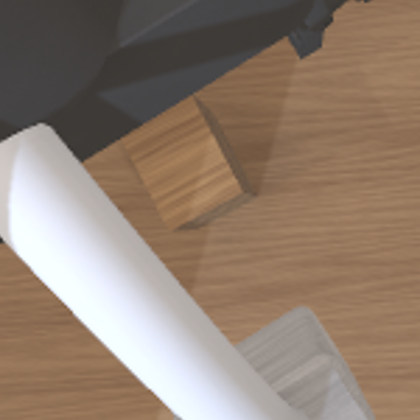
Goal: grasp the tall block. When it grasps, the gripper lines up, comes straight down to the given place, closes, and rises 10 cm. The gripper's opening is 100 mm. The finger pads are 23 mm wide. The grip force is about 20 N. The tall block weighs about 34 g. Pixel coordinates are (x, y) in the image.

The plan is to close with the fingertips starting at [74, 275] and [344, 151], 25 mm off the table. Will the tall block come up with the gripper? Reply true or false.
true
